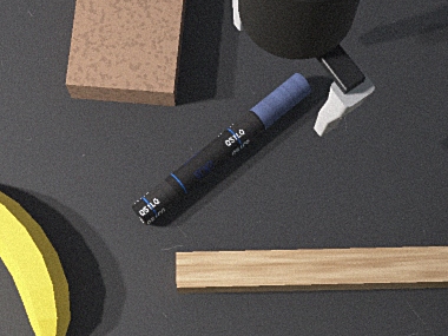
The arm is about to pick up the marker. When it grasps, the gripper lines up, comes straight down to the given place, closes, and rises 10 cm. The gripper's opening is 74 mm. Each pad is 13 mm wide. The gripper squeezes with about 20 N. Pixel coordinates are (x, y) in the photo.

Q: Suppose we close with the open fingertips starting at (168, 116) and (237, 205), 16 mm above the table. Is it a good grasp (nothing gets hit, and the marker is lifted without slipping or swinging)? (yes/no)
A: no
